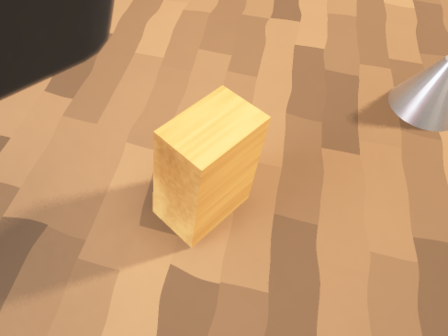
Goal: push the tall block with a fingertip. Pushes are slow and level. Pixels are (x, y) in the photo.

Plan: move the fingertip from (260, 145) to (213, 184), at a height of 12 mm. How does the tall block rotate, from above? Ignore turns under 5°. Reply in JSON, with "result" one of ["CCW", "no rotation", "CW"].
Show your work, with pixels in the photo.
In the photo, it goes mostly left.
The center of mass is at (206, 168). Projected to the push's height, it's at (203, 192).
The push's line passes through the center of mass.
Pushing left, through the center of mass, slides it with almost no turn.
Answer: {"result": "no rotation"}
